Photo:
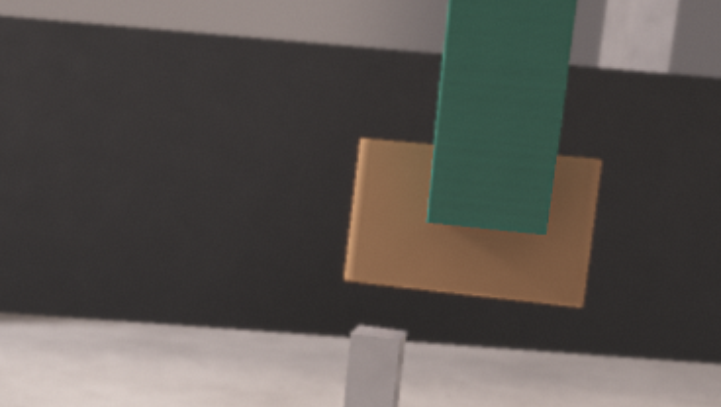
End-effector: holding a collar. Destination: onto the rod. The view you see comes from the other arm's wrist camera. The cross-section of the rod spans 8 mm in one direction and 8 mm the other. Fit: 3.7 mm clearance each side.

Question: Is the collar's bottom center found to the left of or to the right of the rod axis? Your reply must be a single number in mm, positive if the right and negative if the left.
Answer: 13.2

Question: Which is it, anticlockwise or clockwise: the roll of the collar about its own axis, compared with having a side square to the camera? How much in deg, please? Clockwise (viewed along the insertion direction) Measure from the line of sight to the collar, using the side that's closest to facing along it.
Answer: Clockwise, 3°

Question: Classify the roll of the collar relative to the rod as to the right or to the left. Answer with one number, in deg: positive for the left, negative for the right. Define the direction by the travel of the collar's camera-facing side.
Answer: -1

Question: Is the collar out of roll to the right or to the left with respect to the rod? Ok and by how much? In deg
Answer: Right, 1°

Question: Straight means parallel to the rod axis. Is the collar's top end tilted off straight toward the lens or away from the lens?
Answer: Away from the lens, 8 degrees.

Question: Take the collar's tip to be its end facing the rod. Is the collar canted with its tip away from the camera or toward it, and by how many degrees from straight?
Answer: Tip toward the camera, 8°

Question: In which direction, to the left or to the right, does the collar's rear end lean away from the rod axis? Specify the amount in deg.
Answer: Right, 1°
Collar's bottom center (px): [466, 294]
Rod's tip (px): [378, 332]
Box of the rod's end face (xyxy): [350, 325, 406, 339]
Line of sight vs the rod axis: 80°
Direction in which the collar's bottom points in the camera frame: [-0.11, 0.99, 0.06]
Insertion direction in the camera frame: [-0.08, 0.98, 0.20]
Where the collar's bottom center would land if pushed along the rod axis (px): [461, 343]
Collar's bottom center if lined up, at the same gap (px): [384, 284]
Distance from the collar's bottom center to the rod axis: 13.3 mm
